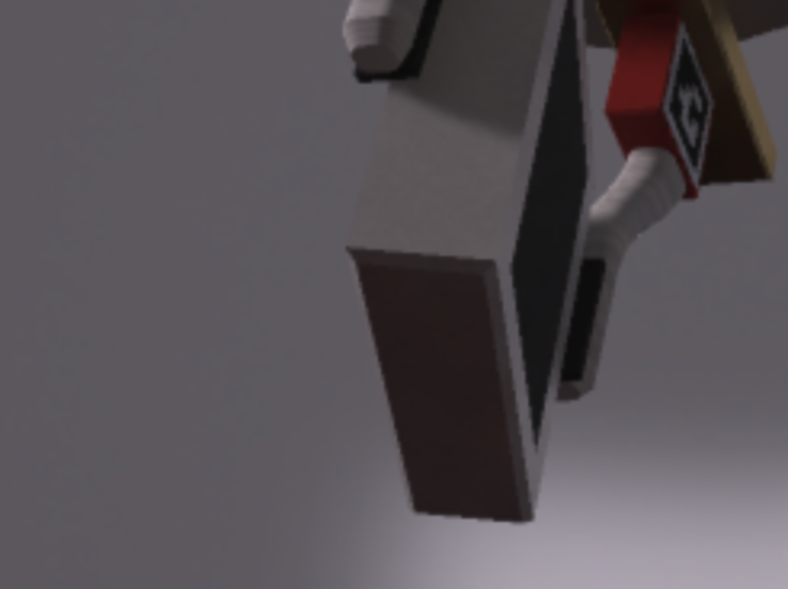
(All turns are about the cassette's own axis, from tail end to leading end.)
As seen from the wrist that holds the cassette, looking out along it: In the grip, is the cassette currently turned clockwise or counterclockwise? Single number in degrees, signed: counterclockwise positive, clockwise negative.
15
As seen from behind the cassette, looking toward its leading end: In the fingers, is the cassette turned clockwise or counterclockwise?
Counterclockwise
